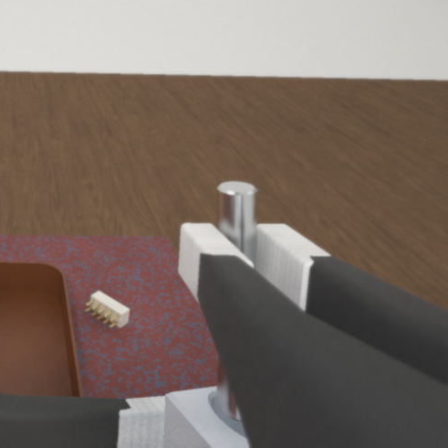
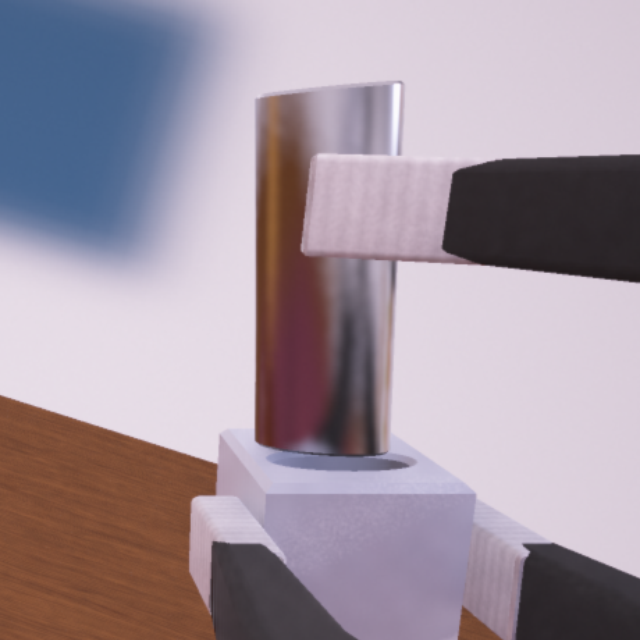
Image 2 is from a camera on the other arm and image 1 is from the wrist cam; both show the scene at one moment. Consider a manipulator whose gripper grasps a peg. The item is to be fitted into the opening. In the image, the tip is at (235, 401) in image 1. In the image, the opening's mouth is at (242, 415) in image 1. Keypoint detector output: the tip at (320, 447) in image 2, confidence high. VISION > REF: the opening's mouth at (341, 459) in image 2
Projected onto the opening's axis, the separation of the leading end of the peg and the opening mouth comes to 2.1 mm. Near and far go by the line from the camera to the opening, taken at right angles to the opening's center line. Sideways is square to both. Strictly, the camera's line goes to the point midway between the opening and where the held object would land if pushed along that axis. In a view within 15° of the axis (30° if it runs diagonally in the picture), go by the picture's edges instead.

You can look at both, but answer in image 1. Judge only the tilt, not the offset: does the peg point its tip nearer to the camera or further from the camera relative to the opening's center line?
nearer
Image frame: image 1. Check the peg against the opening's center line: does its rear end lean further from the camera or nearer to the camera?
further
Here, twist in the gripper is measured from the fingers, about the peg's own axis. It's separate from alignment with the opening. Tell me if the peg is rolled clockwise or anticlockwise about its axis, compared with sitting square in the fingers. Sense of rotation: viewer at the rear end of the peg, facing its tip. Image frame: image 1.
clockwise
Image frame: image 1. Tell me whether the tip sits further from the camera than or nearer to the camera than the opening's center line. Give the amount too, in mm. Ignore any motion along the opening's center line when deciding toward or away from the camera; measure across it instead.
further, 3 mm
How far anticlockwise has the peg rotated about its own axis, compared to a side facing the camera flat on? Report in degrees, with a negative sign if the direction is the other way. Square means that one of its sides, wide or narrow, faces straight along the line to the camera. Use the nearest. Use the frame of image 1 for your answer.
5
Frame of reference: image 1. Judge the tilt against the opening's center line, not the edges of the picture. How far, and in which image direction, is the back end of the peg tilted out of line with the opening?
2° to the left
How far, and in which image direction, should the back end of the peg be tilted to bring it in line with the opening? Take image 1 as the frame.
2° to the right
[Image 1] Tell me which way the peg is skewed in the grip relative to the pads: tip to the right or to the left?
right
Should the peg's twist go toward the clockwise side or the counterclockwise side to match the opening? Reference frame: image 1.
counterclockwise
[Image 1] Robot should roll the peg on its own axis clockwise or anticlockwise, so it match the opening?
anticlockwise
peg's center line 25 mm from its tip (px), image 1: (236, 313)
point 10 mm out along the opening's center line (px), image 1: (243, 381)
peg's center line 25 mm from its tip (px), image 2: (323, 306)
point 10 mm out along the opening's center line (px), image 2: (346, 404)
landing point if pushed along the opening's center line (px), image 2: (319, 459)
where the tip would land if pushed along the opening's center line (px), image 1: (235, 408)
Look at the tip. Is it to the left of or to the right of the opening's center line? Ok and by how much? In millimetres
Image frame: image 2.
left, 4 mm
